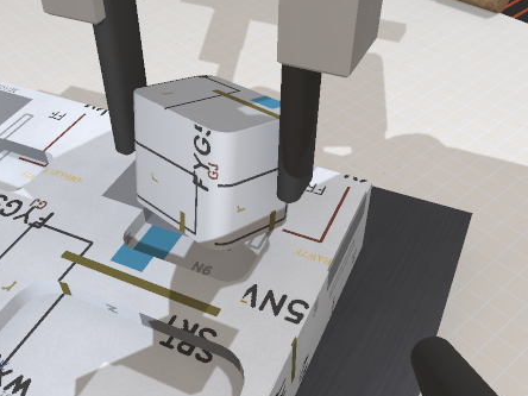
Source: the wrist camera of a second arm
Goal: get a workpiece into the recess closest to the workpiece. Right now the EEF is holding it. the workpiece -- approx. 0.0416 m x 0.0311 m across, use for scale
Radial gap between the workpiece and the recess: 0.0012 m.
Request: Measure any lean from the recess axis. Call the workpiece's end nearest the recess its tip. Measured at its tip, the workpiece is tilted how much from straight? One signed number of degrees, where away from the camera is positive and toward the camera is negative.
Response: -14°

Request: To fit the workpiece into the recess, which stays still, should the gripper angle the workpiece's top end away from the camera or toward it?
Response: Angle the top end 14 degrees toward the camera.

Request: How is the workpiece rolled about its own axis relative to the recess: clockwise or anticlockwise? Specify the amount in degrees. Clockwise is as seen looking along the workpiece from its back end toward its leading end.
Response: Clockwise, 21 degrees

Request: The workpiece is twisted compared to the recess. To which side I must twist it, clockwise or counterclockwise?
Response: Counterclockwise

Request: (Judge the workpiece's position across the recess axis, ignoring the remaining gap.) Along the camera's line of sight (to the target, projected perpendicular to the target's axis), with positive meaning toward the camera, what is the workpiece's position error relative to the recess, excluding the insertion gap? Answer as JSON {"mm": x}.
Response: {"mm": 2.3}

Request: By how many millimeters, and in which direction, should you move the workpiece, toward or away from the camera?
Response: 2.3 mm away from the camera

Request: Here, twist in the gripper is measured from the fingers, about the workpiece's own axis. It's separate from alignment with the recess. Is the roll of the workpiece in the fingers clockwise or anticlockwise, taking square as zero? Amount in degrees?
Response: Clockwise, 21 degrees

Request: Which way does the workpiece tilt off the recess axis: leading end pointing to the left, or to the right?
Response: Left

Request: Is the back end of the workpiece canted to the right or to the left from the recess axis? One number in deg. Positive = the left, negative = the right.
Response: -8

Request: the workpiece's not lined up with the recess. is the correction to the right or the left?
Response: to the left

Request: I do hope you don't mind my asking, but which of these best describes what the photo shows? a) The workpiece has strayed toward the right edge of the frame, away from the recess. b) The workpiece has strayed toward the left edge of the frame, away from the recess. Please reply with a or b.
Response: a
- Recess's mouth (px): [200, 228]
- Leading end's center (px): [210, 208]
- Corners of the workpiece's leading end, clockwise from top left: [130, 197], [205, 172], [293, 220], [216, 256]
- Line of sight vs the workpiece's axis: 61 degrees
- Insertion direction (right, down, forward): [0.04, 0.70, 0.71]
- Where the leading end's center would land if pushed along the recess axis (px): [212, 231]
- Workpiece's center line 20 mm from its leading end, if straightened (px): [205, 158]
